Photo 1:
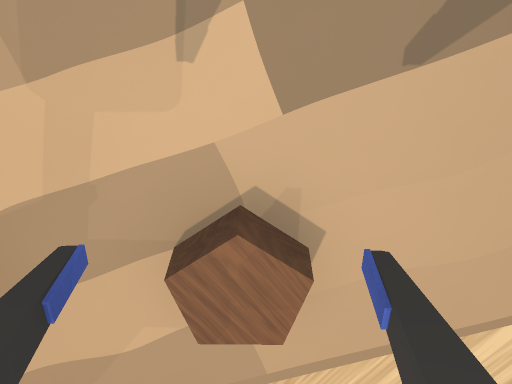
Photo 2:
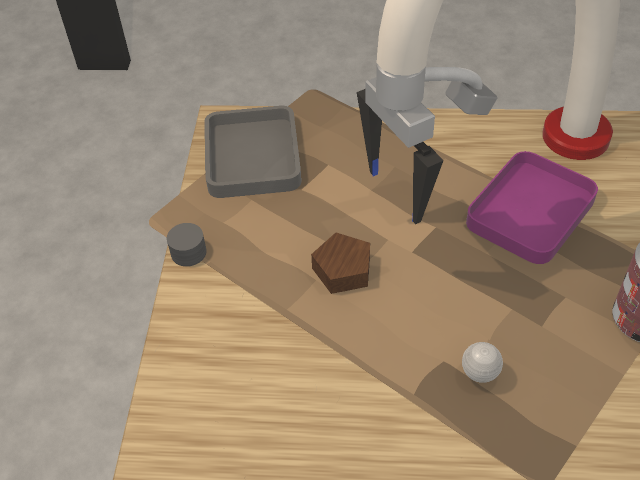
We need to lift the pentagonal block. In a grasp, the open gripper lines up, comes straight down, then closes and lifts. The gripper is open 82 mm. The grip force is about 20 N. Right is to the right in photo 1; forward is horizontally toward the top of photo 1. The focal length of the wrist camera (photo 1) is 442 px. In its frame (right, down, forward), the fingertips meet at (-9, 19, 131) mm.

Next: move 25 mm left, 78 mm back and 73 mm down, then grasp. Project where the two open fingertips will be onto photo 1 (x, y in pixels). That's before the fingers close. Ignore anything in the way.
(114, 292) and (270, 294)

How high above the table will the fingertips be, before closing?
15 mm

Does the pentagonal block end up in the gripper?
No
